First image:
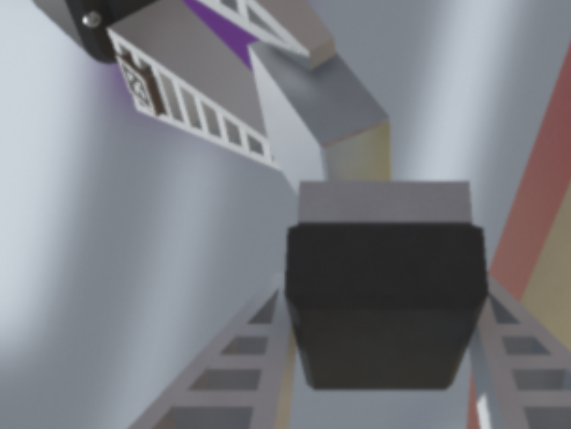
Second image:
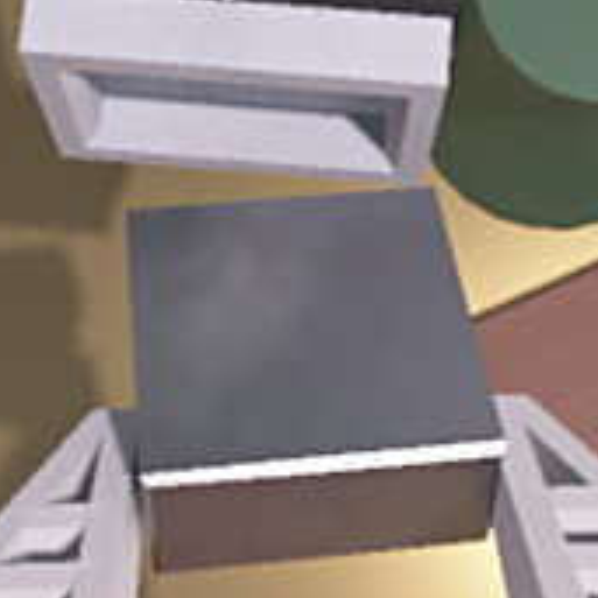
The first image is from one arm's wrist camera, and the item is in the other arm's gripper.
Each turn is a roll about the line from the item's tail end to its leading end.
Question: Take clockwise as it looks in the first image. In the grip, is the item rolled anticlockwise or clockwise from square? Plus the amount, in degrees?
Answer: anticlockwise, 0.6°
